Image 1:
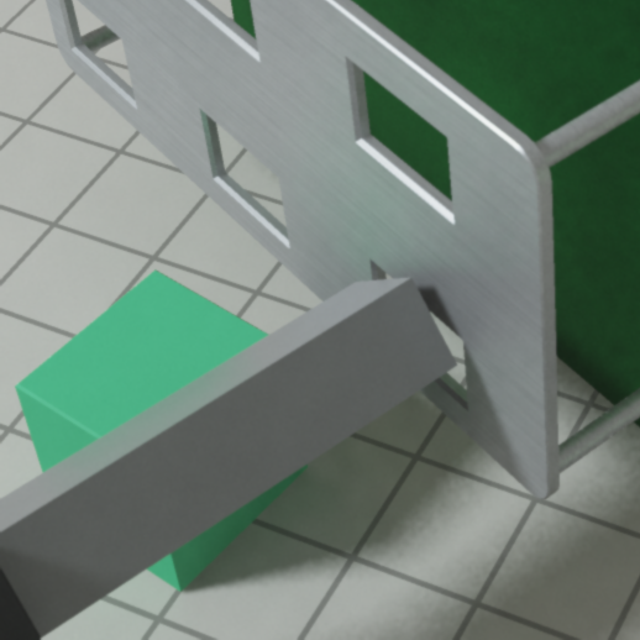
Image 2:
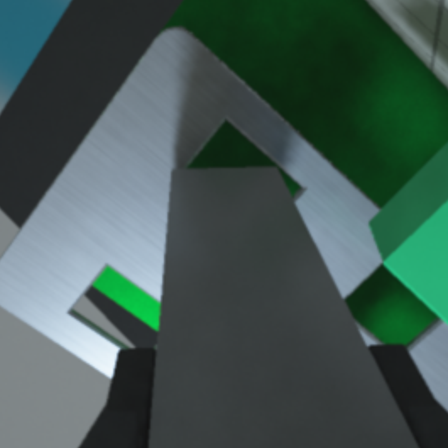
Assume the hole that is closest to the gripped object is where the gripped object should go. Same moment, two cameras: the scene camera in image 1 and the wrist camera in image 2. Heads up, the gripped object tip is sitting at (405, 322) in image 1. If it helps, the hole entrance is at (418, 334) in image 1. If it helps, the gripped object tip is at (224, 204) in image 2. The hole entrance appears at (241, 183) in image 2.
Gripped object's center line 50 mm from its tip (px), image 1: (199, 452)
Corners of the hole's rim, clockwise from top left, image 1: (372, 263), (460, 341), (465, 406), (380, 329)
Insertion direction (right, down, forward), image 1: [0.74, -0.46, 0.50]
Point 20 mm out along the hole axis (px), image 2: (246, 205)
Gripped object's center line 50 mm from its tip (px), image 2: (236, 275)
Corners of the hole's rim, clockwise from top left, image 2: (226, 119), (303, 188), (255, 240), (178, 178)
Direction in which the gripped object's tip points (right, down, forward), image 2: [-0.03, -0.50, 0.87]
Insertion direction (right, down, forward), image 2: [-0.01, -0.51, 0.86]
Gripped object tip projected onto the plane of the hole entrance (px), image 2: (223, 200)
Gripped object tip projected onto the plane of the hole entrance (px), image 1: (418, 314)

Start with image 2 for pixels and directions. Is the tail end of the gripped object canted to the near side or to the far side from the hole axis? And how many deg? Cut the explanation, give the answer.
0°

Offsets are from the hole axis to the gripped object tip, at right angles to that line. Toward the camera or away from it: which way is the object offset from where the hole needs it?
Away

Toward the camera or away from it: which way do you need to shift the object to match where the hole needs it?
Toward

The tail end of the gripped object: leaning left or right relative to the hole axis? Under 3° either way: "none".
none

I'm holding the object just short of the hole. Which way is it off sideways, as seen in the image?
Left.

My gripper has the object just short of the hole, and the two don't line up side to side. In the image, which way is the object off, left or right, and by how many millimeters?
Left, 5.8 mm

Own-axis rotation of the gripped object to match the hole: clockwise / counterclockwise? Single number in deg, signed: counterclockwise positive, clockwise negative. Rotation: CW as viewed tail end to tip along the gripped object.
-41

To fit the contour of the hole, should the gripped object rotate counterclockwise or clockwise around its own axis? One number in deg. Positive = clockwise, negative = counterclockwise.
+41
